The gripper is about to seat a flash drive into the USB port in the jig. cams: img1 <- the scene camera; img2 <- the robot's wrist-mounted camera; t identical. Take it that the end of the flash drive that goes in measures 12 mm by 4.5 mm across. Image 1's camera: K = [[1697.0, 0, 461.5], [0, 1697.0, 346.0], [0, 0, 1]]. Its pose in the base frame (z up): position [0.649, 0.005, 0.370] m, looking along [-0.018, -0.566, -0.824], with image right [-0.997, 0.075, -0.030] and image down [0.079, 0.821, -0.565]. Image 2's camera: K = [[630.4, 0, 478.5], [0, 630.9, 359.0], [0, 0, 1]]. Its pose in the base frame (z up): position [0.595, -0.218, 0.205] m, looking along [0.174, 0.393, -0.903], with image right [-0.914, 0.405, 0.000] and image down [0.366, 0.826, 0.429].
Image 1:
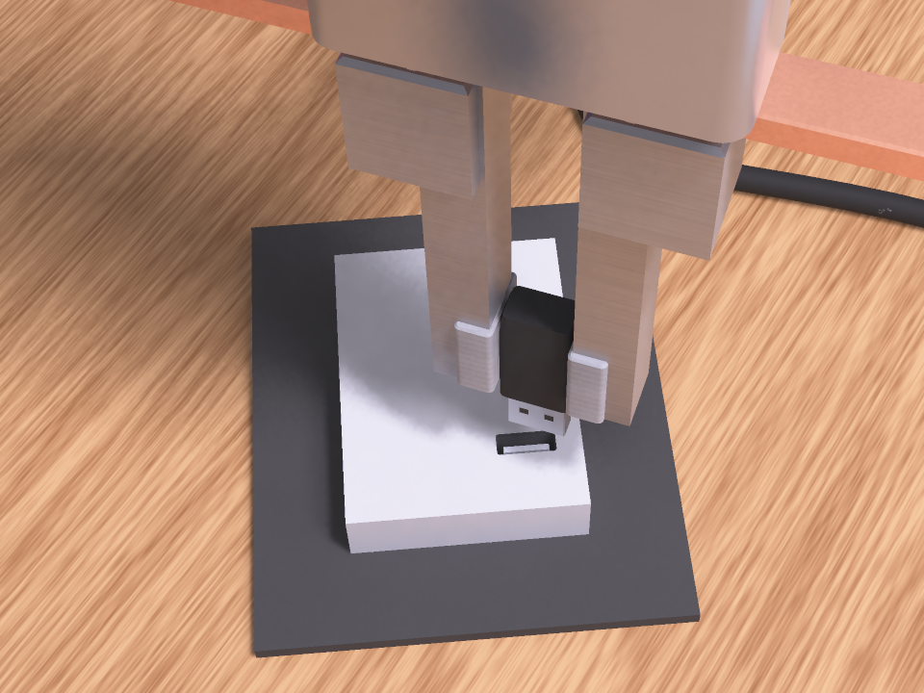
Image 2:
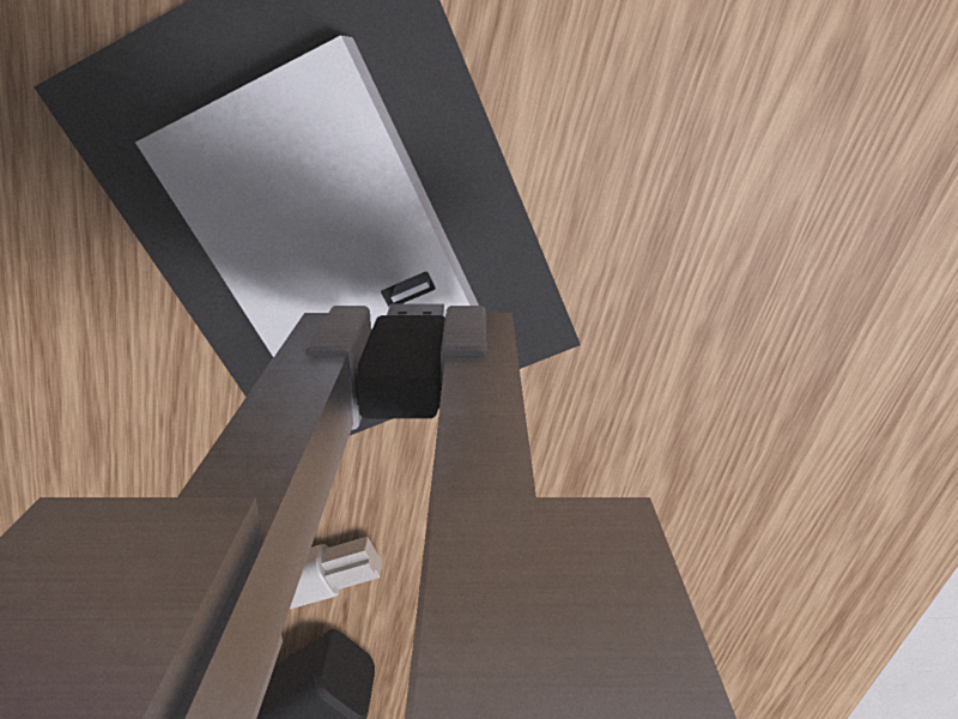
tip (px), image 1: [539, 420]
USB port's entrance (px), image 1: [526, 442]
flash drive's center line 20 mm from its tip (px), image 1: [540, 366]
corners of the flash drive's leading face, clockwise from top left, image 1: [515, 403], [571, 419], [564, 437], [508, 421]
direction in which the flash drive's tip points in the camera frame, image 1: [0.03, 0.57, 0.82]
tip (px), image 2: [417, 313]
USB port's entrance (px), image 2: [408, 290]
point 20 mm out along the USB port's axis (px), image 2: [398, 321]
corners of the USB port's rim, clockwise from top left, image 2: [379, 291], [427, 270], [436, 289], [389, 309]
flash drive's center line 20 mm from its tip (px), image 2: [408, 350]
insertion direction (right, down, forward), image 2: [0.00, -0.43, 0.90]
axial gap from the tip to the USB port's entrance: 12.2 mm
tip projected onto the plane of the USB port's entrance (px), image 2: [422, 294]
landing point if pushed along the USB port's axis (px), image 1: [539, 451]
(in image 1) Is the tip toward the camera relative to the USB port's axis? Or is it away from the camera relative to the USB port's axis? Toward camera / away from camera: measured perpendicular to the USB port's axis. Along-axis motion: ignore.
toward
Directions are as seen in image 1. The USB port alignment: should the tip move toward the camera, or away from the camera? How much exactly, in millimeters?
2.1 mm away
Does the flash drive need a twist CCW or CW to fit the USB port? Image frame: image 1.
It needs a 23.9° twist CCW.
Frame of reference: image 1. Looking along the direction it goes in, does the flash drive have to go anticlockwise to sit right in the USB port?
Yes
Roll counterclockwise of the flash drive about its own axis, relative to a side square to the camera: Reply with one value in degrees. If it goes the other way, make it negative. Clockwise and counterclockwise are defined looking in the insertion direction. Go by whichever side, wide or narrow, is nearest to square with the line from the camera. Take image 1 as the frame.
-17.4
